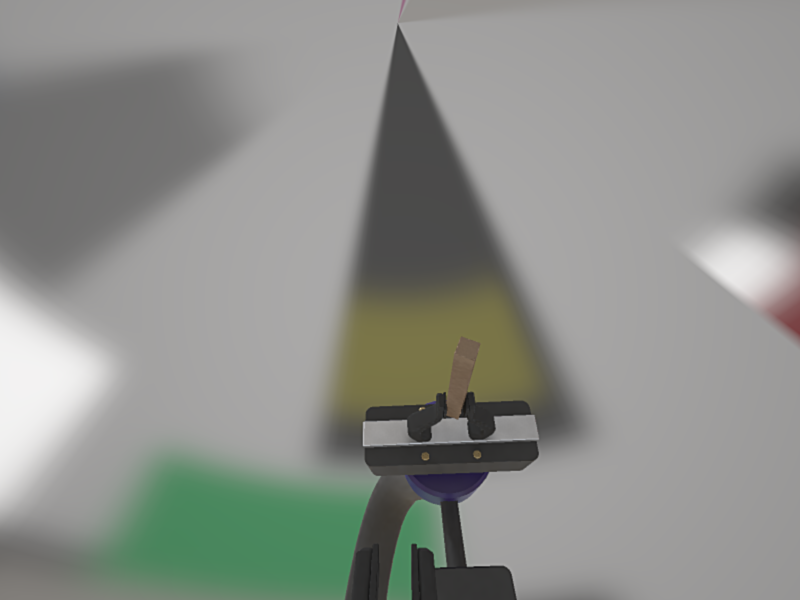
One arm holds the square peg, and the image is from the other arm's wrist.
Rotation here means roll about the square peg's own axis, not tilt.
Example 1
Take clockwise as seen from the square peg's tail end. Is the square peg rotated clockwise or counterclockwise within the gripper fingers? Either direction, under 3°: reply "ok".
Counterclockwise

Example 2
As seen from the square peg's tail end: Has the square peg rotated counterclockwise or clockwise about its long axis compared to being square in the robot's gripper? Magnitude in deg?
Counterclockwise, 24.8°

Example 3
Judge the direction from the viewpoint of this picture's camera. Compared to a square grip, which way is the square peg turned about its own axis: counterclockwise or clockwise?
Clockwise

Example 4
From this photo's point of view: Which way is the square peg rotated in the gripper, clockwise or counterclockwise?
Clockwise
